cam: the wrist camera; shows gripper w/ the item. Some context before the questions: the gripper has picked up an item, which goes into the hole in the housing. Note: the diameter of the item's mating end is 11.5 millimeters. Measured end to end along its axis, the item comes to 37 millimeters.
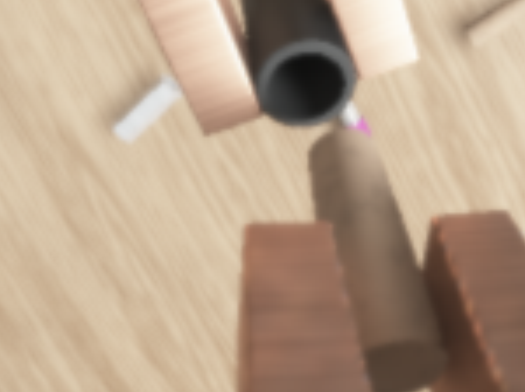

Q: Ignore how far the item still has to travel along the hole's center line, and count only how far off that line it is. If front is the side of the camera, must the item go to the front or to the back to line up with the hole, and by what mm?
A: To the front, 3.1 mm.
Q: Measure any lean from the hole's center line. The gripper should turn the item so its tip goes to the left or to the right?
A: So the tip goes to the left.
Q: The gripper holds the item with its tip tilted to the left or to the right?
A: The tip is tilted to the right.
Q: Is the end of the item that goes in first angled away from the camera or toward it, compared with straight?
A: toward
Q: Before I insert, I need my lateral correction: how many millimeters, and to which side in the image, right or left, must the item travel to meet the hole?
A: 2.3 mm, left
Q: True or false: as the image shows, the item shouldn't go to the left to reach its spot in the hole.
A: False
